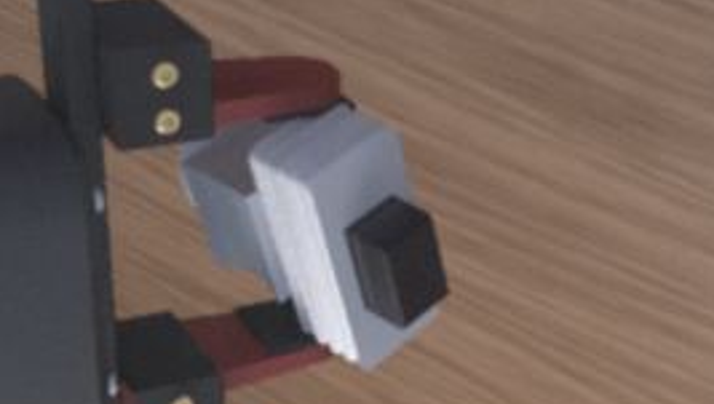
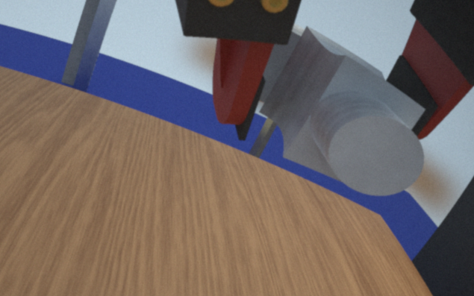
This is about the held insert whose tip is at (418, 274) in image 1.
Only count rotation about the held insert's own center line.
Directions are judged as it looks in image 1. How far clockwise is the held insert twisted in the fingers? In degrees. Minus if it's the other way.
-18

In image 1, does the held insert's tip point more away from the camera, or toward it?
Toward

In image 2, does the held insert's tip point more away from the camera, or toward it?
Away
